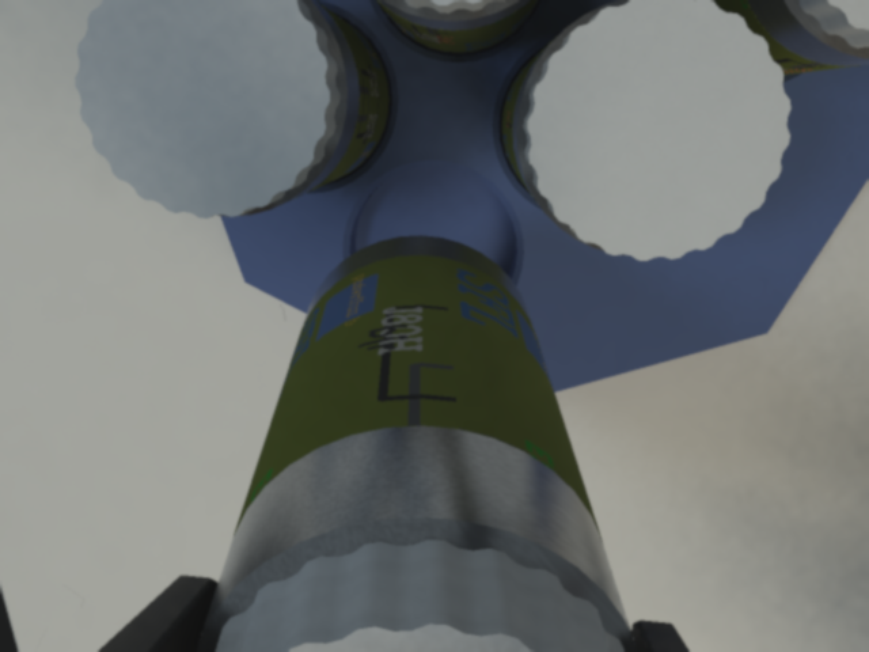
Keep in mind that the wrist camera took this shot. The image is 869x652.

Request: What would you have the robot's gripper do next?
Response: Tilt the held container's tail end 3° to the left and 9° toward the top of the picture, pivoting on its leading end. Move the held container 8 mm toward the top of the picture. Then guide it straight in.

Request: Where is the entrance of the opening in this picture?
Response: [432, 252]

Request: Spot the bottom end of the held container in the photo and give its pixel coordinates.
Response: [418, 342]

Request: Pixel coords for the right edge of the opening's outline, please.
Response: [517, 253]

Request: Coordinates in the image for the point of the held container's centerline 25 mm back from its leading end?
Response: [418, 393]

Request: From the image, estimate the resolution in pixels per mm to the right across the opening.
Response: 3.1

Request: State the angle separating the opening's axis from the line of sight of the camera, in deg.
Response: 10°

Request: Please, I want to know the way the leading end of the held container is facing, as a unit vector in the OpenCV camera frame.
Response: [-0.02, -0.39, 0.92]

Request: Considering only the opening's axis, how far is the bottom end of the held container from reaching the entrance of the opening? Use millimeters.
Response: Hard to tell from nearly end-on: probably 77 to 105 mm. A look from the side would settle it.

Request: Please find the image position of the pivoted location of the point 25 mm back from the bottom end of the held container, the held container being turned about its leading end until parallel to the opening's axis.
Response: [410, 375]

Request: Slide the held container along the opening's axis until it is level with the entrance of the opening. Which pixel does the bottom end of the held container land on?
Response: [434, 276]

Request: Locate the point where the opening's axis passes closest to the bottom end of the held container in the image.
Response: [416, 309]

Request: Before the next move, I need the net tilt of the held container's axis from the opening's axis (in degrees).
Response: 9°
